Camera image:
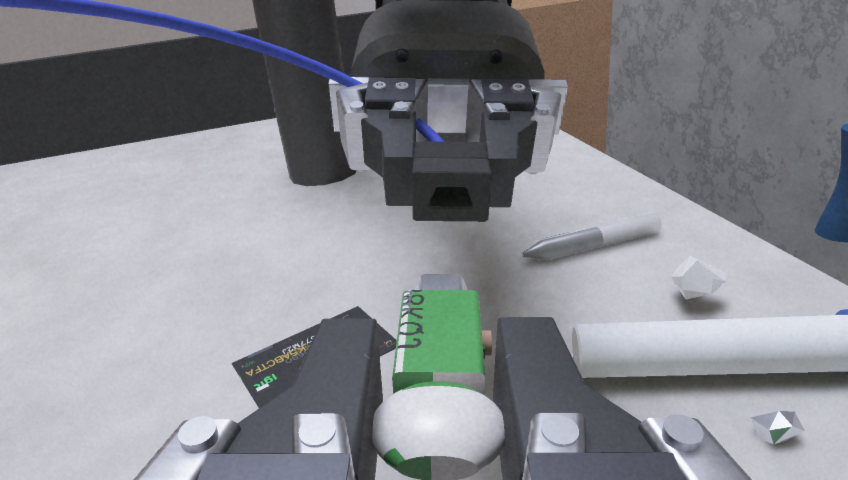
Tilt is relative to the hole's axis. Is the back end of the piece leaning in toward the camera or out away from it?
toward

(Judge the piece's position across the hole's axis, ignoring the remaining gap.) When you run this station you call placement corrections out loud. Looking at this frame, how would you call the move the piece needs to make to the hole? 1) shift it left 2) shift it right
2

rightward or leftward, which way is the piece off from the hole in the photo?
leftward

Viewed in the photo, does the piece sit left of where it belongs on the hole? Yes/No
Yes

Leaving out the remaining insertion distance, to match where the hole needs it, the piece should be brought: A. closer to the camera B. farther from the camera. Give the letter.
B
